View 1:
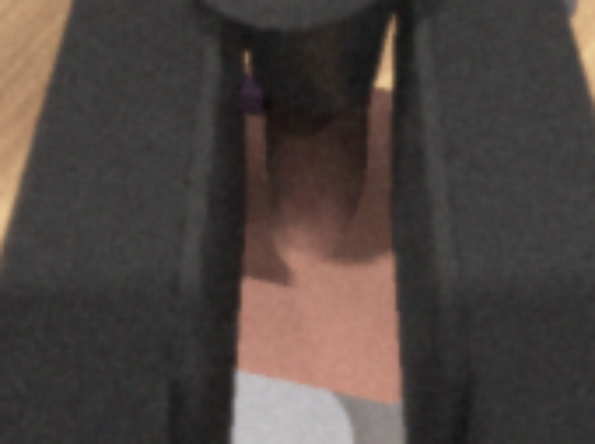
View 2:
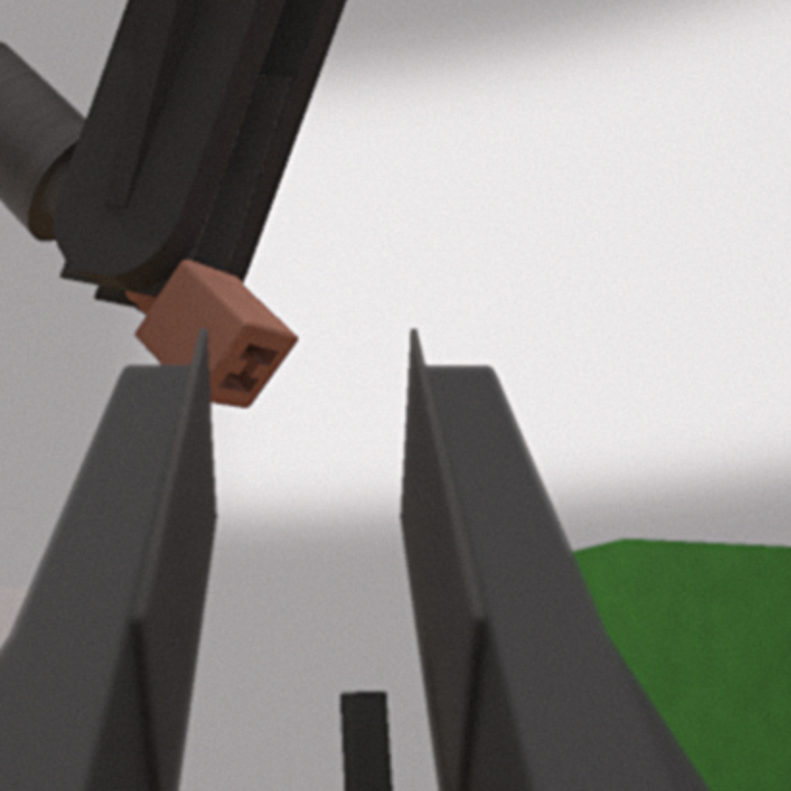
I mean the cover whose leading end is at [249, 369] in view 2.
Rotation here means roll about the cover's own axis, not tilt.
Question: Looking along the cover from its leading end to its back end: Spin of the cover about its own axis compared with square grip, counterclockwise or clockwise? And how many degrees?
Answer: 13 degrees counterclockwise
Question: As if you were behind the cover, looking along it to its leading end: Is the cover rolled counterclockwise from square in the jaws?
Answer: No
